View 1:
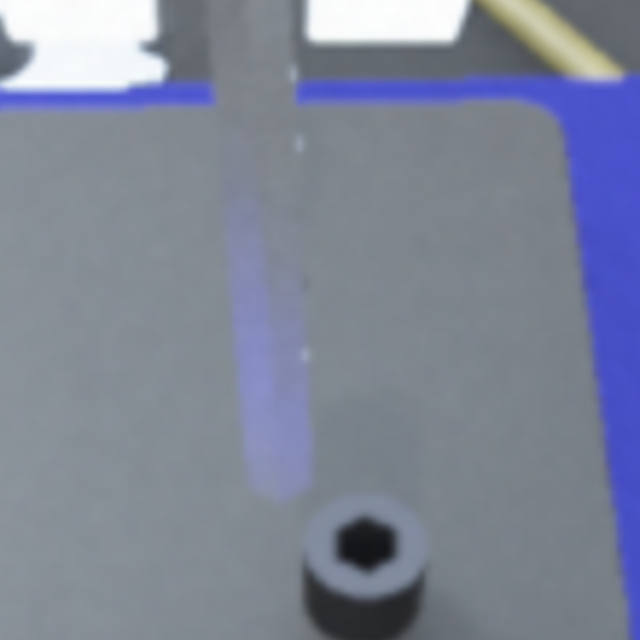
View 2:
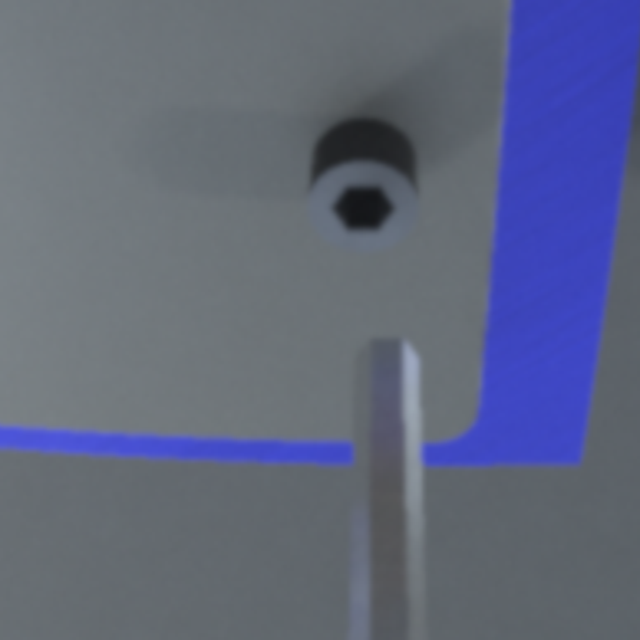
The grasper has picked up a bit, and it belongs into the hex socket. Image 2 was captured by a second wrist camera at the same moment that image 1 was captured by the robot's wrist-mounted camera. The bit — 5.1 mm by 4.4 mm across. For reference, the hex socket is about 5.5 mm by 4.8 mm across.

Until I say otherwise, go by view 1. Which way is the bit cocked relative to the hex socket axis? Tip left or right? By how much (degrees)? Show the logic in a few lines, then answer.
Tip at (280, 476)
30 mm back along its center line: (259, 152)
If it were straight, that would be at (282, 150)
The difference has a component of 23.4 px left
At about 17.87 px/mm, that's 23.4 / 17.87 = 1.3 mm
Its rear end leans asin(1.3 / 30) = 2° that way, so its tip points right
Answer: right, 2°
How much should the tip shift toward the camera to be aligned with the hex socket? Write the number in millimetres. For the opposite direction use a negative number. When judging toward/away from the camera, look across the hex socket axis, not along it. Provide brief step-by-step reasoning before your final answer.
View 1: tip at (280, 476), hex socket at (366, 544)
View 2: tip at (386, 354), hex socket at (363, 208)
Let g be the gap along the axis, d the offset away from view 1's camera, and s the offset to the right in view 1
s ≈ -6.3 mm
In view 1 it looks 4.3 mm out along the axis: 0.58 g + 0.82 d + 0.03 s = 4.3
In view 2 it looks 2.1 mm across the axis (right is positive): -1.0 d + 0.06 s = 2.1
Solving: g = 11.2 mm, d = -2.5 mm
Answer: -2.5
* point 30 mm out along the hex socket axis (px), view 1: (386, 262)
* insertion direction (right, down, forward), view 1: [0.02, 0.51, 0.86]
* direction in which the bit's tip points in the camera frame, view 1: [0.06, 0.51, 0.86]
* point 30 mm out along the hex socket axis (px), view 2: (358, 467)
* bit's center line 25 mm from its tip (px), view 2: (387, 609)
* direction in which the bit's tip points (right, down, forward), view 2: [0.00, -0.48, 0.88]
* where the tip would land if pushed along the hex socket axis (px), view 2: (386, 269)
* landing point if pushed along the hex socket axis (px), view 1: (279, 568)
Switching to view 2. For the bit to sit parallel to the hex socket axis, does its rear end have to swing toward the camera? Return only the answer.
yes
